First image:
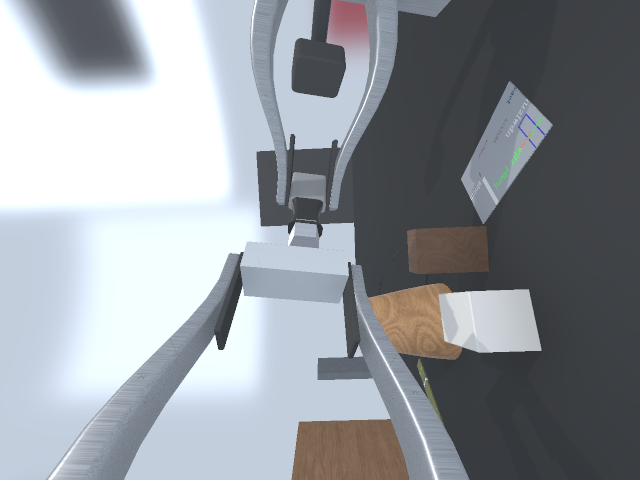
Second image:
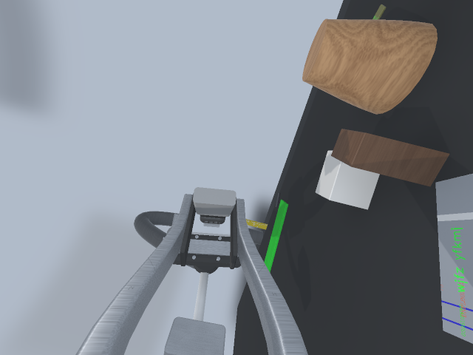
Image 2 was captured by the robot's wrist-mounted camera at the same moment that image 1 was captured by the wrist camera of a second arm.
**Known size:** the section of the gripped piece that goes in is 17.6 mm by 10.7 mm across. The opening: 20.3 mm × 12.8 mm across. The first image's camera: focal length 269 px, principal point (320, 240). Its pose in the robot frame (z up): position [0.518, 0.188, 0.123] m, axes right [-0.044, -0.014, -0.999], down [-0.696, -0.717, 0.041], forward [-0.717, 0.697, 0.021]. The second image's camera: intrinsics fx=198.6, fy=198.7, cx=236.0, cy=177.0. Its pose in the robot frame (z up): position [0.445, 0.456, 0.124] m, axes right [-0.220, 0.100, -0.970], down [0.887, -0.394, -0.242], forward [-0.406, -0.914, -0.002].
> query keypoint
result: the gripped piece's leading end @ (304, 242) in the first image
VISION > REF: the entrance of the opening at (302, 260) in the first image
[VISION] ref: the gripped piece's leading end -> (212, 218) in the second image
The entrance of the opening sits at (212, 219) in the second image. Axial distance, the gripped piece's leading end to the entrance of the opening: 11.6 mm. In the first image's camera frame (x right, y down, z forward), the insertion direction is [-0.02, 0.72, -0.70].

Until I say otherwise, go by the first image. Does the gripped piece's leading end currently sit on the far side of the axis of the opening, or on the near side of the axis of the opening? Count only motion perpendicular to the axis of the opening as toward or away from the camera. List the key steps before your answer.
Tip at (304, 242), opening at (302, 260)
Gap along the axis ≈ 11.6 mm
Pushed straight in, it lands at (302, 259)
Its miss has a component of 1.6 px to the near side
Scale that way ≈ 1.23 px/mm
Offset = 1.6 / 1.23 = 1.3 mm
Final answer: near side
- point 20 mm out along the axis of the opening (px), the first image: (304, 233)
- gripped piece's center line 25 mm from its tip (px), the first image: (306, 213)
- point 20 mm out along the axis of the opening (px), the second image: (212, 214)
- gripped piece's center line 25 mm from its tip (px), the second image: (213, 211)
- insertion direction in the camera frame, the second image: [-0.13, 0.39, 0.91]
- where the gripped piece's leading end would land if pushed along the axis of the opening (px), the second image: (212, 221)
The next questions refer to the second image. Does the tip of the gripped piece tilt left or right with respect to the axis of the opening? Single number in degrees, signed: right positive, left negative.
0
